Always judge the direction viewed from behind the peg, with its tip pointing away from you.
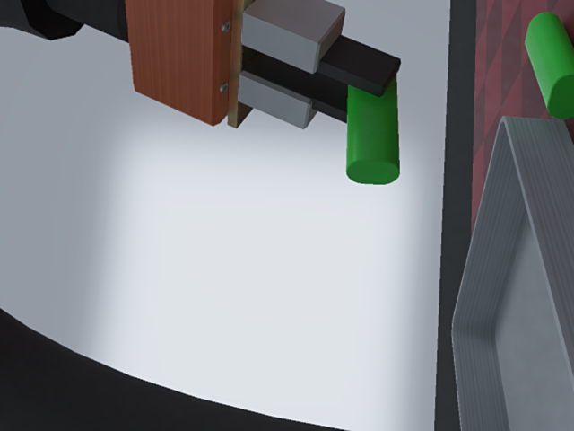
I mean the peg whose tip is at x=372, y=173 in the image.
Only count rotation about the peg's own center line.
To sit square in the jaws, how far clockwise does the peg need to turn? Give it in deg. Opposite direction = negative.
-6

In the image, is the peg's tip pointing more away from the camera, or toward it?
Toward
